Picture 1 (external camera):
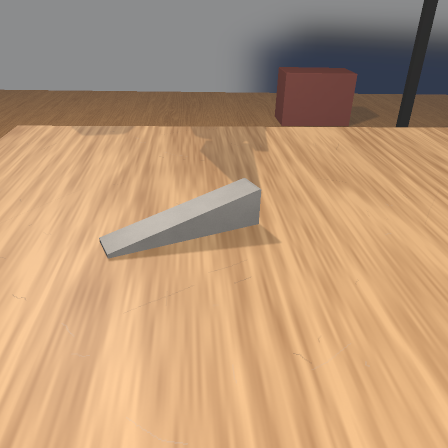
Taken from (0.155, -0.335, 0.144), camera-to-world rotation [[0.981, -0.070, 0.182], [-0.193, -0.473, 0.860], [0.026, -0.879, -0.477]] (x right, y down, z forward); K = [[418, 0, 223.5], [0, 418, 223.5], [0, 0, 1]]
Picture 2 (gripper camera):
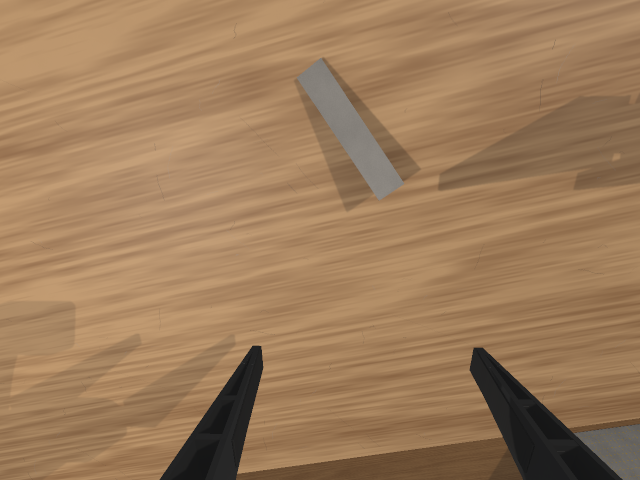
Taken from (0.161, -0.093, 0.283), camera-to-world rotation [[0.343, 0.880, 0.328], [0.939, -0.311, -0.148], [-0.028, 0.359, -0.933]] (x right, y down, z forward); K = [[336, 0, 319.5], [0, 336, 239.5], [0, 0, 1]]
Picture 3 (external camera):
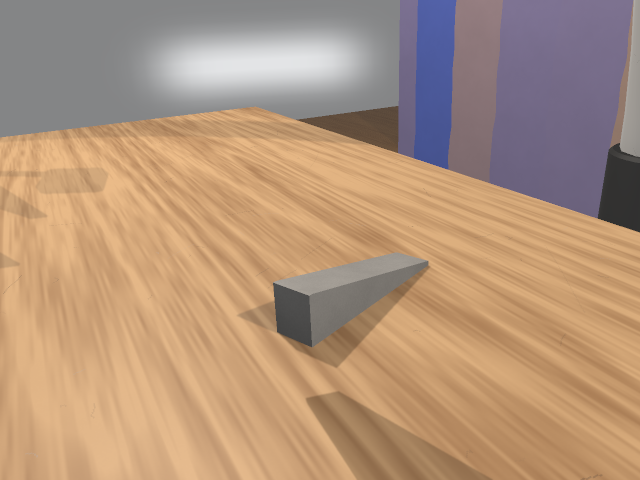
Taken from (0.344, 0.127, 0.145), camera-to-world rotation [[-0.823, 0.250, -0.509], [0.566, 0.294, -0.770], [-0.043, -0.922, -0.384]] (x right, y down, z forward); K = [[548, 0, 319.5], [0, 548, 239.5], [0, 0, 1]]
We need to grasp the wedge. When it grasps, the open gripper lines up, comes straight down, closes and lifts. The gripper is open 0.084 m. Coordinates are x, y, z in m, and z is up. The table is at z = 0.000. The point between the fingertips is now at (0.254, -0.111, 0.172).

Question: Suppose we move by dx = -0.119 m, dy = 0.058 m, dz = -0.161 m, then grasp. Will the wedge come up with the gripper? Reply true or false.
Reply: false

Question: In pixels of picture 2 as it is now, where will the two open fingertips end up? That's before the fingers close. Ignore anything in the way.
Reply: (312, 53) and (431, 50)

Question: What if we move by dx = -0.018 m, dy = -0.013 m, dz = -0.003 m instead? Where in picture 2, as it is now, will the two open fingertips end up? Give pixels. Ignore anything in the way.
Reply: (216, 326) and (426, 327)
